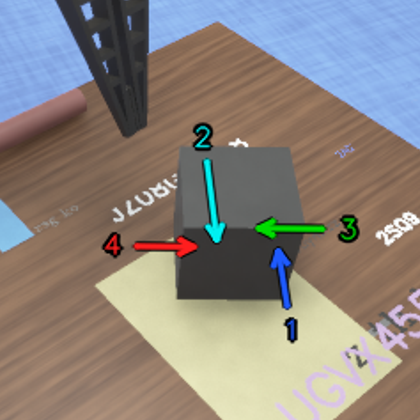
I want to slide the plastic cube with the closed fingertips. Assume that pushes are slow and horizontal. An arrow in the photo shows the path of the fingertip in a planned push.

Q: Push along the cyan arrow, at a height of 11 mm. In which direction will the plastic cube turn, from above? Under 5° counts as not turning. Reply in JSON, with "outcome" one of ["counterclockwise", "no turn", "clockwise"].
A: {"outcome": "counterclockwise"}
